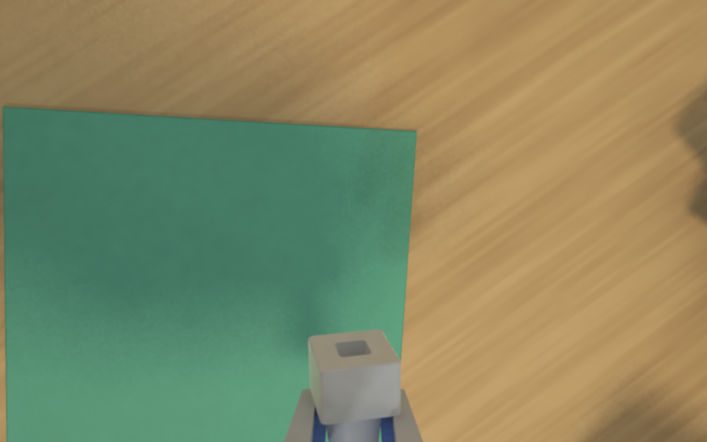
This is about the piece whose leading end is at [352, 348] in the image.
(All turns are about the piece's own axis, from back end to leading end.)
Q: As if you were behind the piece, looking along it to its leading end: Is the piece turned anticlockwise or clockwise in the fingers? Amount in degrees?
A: Clockwise, 12°

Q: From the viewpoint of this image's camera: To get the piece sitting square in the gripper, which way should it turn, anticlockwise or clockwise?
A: Clockwise
